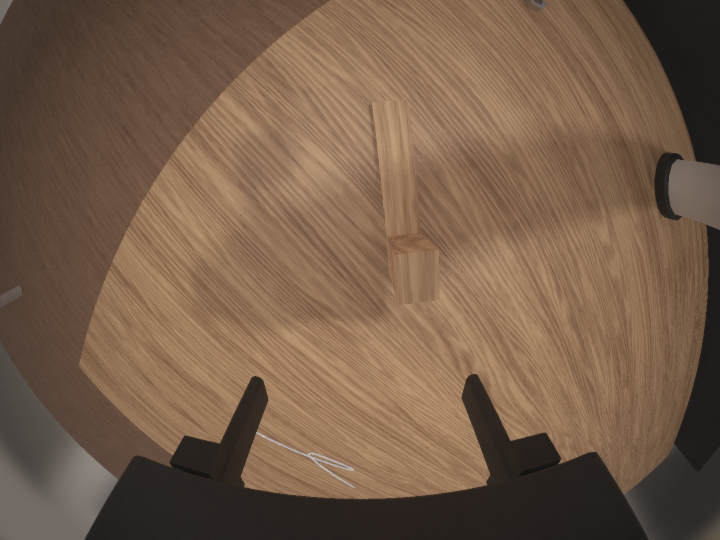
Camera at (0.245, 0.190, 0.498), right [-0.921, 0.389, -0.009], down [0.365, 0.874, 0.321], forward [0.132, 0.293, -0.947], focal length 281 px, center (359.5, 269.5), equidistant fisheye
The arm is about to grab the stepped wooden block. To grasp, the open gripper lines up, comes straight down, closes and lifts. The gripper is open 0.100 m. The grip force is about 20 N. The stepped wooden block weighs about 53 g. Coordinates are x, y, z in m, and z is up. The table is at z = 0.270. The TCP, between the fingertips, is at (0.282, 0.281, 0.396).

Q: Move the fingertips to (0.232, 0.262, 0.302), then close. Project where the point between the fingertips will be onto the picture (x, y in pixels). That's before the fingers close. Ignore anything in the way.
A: (416, 264)

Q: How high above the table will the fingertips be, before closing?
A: 0.032 m

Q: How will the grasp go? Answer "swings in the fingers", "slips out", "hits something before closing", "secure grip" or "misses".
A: secure grip

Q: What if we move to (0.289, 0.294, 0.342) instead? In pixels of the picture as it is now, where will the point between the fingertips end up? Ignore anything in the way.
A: (362, 355)

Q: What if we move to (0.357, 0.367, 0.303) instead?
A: (326, 406)

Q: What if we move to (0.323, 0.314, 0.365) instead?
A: (326, 409)

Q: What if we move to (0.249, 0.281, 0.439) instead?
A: (450, 446)

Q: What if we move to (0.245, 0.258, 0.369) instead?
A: (414, 305)

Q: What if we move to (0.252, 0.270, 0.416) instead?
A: (425, 387)

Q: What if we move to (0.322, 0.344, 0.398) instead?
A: (344, 471)

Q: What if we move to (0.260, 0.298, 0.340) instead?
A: (403, 344)
